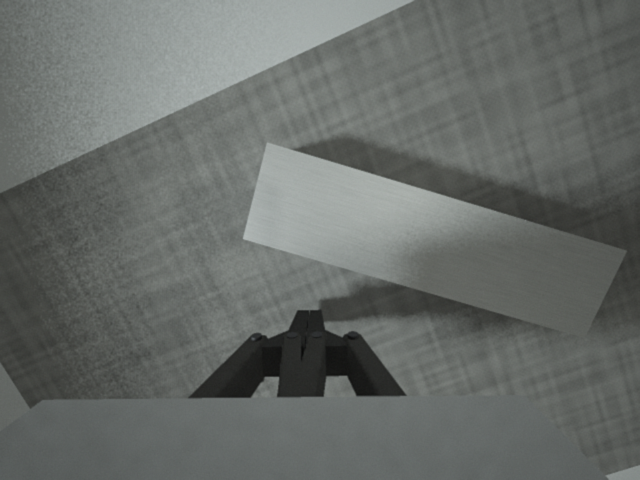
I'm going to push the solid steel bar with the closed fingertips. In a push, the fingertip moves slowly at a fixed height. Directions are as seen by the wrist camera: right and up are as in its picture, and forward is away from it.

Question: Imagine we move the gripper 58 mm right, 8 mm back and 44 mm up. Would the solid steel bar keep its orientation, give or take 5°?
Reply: Yes
